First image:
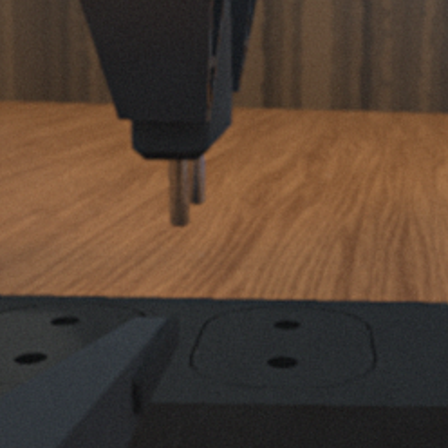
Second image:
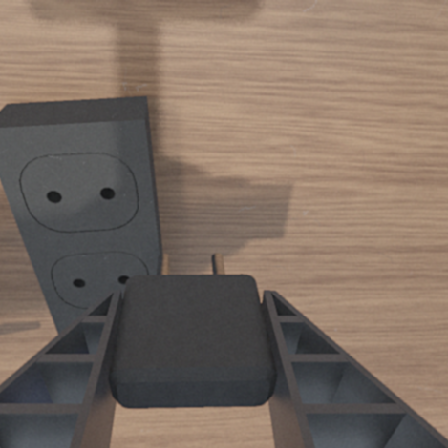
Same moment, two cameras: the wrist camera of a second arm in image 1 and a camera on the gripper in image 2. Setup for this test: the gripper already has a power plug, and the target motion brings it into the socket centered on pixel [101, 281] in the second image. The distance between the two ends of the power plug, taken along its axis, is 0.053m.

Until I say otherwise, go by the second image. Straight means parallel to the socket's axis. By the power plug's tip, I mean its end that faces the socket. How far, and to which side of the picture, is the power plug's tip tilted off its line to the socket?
3° to the right

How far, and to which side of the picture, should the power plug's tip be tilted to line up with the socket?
3° to the left

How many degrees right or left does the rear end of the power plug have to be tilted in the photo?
3° right.

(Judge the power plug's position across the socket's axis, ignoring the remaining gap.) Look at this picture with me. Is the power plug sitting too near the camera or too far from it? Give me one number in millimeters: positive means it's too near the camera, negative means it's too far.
+29.1 mm

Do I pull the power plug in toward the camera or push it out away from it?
Push it out away from the camera, 29.1 mm.

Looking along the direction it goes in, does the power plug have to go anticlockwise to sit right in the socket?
Yes

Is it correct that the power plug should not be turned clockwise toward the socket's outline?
Yes

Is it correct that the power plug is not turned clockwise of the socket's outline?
No

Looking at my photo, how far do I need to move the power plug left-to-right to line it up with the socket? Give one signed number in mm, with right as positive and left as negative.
-33.7 mm

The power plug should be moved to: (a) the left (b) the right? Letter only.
a
